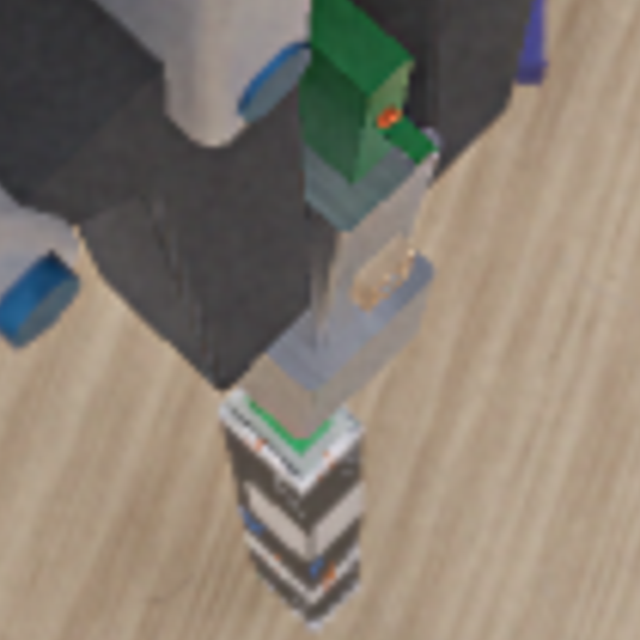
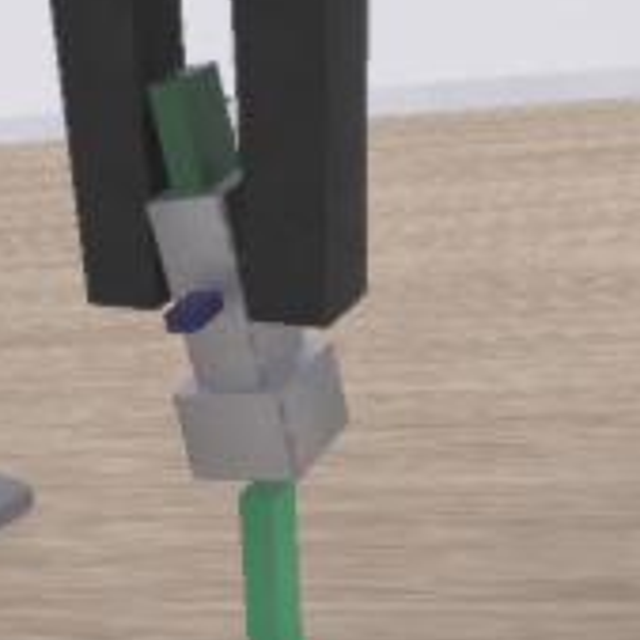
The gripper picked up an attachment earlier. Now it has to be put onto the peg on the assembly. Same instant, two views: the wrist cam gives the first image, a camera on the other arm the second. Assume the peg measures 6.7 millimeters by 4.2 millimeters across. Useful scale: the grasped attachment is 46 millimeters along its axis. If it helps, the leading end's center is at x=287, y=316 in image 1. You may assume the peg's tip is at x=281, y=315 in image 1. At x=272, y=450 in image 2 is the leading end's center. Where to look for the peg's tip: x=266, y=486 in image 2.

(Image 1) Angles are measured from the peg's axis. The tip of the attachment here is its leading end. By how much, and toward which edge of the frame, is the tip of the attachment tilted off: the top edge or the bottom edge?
8° toward the bottom edge

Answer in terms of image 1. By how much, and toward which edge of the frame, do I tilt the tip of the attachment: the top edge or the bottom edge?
8° toward the top edge

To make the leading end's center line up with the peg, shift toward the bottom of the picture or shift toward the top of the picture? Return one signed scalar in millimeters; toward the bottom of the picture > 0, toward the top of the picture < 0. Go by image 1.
-1.2

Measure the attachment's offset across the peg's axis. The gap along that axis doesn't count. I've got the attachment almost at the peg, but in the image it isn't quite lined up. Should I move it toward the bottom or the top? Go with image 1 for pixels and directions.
top
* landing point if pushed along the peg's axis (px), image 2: x=274, y=483
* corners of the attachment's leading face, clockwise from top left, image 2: x=247, y=422, x=353, y=421, x=301, y=483, x=190, y=481
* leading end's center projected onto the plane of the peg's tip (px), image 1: x=288, y=330
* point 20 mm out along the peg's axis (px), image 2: x=257, y=327
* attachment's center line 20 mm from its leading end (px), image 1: x=304, y=205
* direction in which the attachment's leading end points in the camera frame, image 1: [-0.08, 0.30, 0.95]
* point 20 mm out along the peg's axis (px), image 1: x=274, y=244
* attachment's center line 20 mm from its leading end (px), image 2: x=234, y=291

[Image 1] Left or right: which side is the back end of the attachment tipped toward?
Right

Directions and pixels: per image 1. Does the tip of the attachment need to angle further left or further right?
Further right

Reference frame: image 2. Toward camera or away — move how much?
0.9 mm toward the camera.

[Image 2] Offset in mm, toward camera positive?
-0.9 mm
